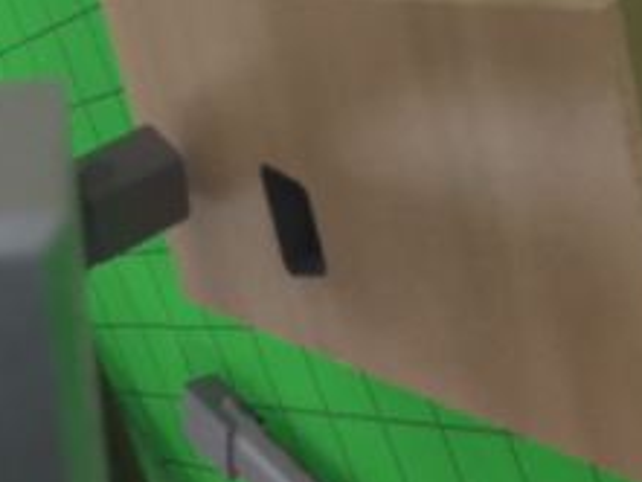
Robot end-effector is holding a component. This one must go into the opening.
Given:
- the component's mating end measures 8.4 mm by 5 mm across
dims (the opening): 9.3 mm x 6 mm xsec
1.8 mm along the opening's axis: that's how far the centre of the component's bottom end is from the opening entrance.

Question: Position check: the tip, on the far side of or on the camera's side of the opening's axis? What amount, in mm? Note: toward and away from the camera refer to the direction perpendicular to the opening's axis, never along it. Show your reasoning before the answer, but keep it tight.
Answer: Tip at [170, 174], opening at [294, 225]
Gap along the axis ≈ 1.8 mm
Pushed straight in, it lands at [188, 166]
Its miss has a component of 70.6 px away from the camera
Scale that way ≈ 6.0 px/mm
Offset = 70.6 / 6.0 = 11.8 mm
Answer: Far side, 11.8 mm
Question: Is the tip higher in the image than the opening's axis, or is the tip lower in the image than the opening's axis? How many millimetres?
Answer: Higher, 7.5 mm
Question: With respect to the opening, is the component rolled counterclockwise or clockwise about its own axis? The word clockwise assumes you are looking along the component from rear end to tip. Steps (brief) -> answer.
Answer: Across its tip, its midline runs from [164, 133] to [175, 213]
Matched to the opening, that would run from [154, 128] to [185, 219]
So it's rolled about 20° clockwise
Answer: Clockwise
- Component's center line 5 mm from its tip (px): [118, 201]
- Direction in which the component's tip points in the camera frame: [0.84, -0.42, 0.35]
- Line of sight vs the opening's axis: 61°
